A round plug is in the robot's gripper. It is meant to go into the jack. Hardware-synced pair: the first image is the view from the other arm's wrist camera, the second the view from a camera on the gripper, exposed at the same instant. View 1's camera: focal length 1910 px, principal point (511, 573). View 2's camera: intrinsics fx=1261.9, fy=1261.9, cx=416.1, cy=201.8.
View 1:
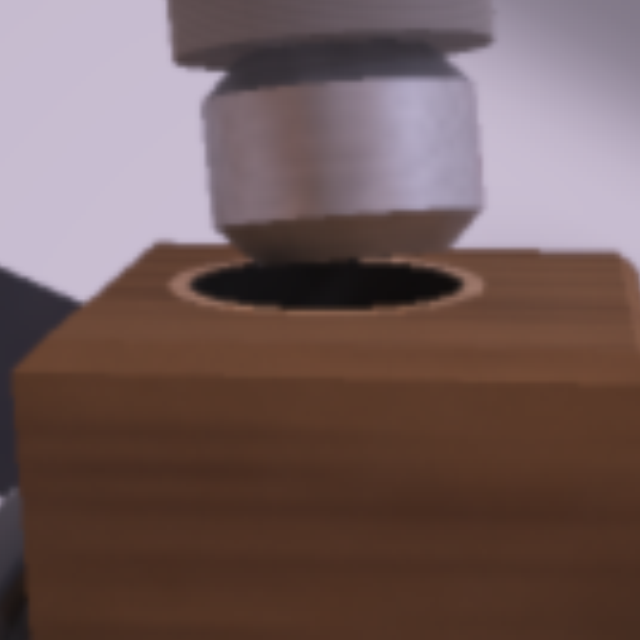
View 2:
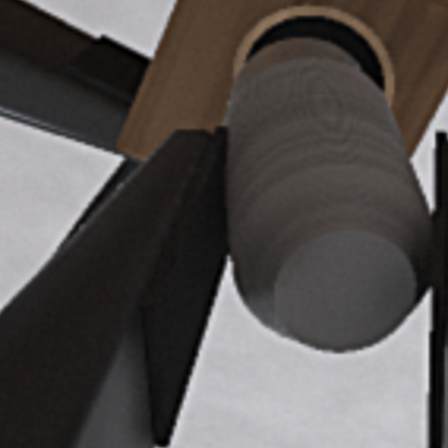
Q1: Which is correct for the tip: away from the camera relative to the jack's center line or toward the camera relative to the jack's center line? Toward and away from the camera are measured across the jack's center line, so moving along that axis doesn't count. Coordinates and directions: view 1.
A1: Toward
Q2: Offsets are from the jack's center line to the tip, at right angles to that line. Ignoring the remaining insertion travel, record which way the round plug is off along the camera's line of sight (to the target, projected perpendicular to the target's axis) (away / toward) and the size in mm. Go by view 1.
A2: Toward, 1.3 mm
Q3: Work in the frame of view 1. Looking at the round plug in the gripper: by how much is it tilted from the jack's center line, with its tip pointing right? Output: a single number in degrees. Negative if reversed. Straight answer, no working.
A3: 4
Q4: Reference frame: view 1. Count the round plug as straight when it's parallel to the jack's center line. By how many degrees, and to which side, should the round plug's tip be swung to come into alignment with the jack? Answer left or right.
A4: 4 degrees, left
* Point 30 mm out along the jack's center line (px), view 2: (288, 184)
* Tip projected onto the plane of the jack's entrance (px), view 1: (353, 287)
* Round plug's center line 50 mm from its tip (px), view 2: (344, 287)
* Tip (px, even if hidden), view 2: (298, 96)
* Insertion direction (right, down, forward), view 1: [-0.02, 0.94, 0.33]
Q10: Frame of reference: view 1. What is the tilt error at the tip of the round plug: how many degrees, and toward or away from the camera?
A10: 10° toward the camera
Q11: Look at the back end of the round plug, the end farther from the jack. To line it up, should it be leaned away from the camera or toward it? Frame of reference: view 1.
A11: Toward it
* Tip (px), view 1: (353, 259)
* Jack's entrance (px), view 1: (327, 283)
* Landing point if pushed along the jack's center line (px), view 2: (300, 90)
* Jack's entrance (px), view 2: (313, 82)
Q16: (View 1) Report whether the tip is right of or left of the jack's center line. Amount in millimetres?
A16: Right, 1.8 mm
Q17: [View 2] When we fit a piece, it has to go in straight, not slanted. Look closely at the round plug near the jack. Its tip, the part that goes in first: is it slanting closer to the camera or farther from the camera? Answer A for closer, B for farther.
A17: B
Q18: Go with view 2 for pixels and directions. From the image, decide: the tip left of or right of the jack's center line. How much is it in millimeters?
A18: Left, 1.5 mm
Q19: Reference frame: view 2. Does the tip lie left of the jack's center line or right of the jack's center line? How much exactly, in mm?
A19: Left, 1.5 mm
